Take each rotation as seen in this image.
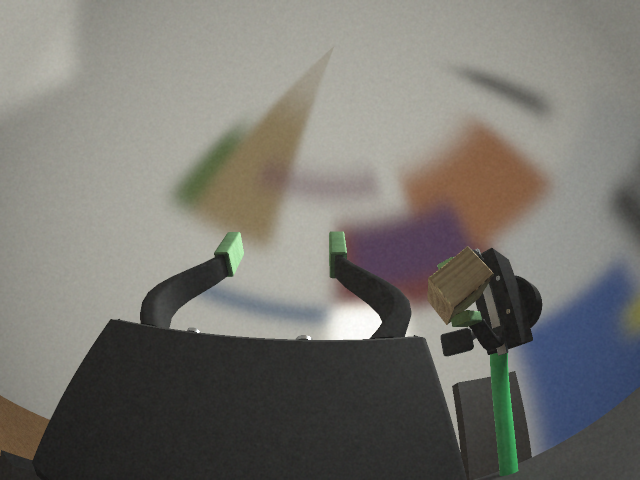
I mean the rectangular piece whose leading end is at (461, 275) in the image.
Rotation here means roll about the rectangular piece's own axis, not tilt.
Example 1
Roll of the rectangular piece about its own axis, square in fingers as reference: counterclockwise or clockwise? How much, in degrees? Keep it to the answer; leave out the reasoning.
25.4 deg counterclockwise
